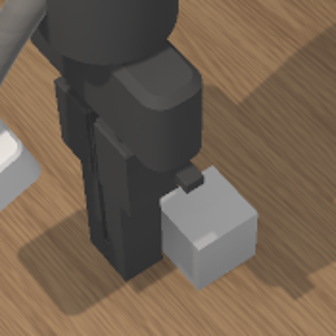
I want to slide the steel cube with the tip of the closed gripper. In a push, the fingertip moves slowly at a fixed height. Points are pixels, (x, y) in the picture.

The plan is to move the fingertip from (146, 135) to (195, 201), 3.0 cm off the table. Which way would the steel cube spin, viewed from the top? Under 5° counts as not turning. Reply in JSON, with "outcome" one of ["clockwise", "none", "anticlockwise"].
{"outcome": "none"}

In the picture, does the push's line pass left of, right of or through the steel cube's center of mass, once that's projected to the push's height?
Through it

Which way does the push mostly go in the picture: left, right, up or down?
down
